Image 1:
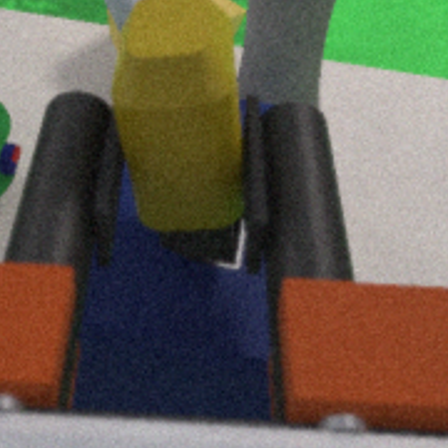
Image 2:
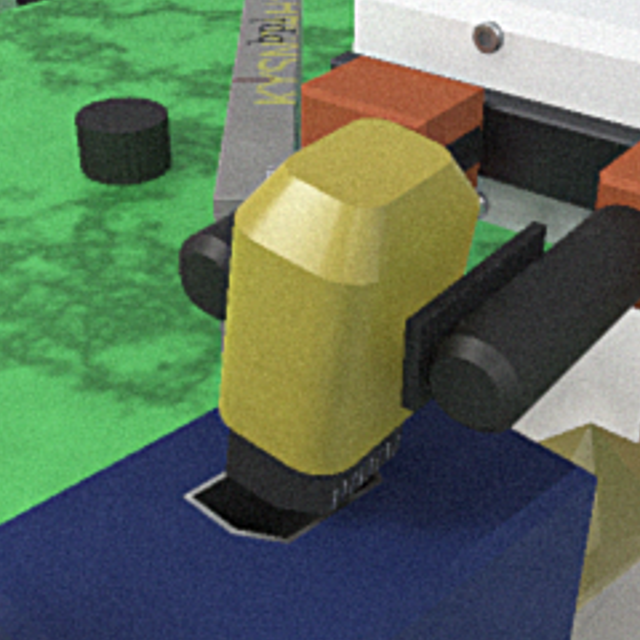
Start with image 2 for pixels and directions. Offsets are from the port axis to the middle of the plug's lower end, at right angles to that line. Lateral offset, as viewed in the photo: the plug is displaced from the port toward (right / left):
Right
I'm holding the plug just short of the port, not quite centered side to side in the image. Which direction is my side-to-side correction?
Leftward.
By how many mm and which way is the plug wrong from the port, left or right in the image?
3 mm right
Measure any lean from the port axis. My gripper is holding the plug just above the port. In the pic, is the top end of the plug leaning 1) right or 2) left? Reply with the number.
1
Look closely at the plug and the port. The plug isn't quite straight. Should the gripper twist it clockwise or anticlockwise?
clockwise
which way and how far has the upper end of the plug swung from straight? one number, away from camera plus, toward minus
-5°
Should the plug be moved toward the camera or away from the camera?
toward the camera
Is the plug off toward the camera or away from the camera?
away from the camera
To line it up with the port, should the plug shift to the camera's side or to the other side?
the camera's side
